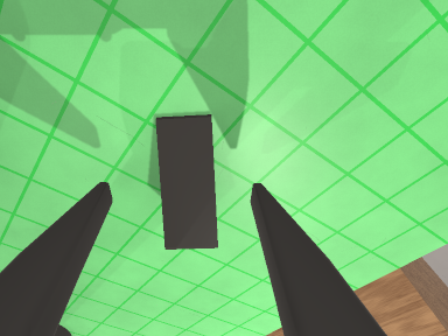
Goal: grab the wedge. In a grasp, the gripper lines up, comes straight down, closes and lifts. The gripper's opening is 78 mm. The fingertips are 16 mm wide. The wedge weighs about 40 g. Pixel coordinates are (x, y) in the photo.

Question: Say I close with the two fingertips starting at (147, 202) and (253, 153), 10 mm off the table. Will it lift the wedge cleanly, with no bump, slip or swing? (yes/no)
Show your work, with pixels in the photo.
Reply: Way in: clear.
The fingers overlap it by 17 mm from their tips.
Width at the pads: 42 mm
Once gripped, the pads press on it about 10° from head-on.
Weight: about 40 g
Center of mass: (189, 189), 4 mm horizontally from the middle of where it's gripped
The pads can hold that.
Answer: yes
